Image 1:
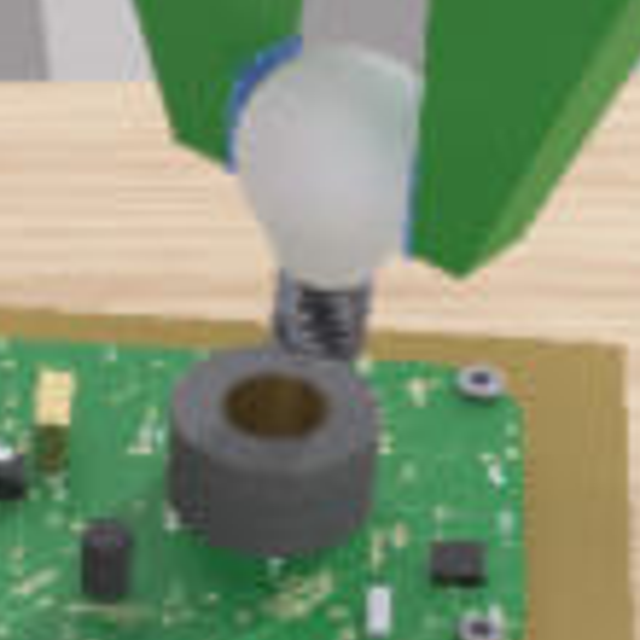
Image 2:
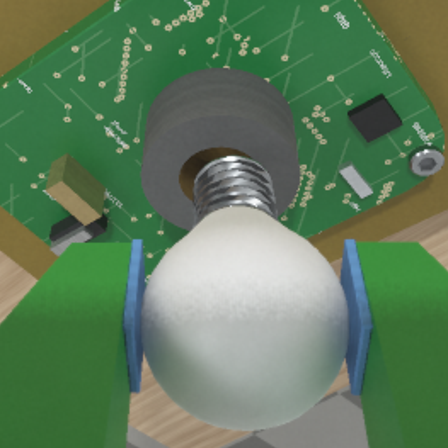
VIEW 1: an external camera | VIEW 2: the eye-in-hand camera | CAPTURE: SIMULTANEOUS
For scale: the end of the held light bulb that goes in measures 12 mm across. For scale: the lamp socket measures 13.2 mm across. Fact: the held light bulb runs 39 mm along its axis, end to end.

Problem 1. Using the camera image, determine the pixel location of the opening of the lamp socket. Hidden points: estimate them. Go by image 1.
(275, 406)

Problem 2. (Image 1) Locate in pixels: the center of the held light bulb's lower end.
(317, 342)

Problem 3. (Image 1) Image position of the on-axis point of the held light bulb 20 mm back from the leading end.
(335, 203)

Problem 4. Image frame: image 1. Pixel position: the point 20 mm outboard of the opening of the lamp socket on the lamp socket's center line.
(283, 271)

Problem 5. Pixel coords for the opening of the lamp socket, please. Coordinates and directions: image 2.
(220, 179)

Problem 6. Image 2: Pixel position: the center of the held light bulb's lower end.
(232, 185)

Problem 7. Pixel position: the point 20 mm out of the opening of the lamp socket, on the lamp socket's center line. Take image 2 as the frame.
(221, 272)

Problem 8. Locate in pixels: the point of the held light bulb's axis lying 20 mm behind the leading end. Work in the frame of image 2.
(240, 281)

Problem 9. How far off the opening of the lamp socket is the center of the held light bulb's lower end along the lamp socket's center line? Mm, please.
7.5 mm

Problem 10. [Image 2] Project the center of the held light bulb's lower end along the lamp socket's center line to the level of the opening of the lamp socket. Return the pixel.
(231, 153)

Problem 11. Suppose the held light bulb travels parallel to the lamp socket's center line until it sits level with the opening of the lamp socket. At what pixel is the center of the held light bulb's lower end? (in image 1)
(313, 392)

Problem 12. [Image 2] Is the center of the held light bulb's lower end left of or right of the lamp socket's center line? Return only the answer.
Right

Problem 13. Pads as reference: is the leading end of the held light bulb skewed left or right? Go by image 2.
Left

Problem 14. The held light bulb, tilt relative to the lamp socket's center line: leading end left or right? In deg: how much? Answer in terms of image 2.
2 deg left

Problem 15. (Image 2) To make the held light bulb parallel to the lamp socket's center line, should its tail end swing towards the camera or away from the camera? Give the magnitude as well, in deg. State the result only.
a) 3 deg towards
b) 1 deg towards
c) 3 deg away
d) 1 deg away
c

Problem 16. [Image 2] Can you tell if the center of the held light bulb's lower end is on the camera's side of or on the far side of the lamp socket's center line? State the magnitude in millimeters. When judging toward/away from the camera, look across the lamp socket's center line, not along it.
5.2 mm to the camera's side

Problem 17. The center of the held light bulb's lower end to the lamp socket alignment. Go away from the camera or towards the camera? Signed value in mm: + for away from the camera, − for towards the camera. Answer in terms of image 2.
5.2
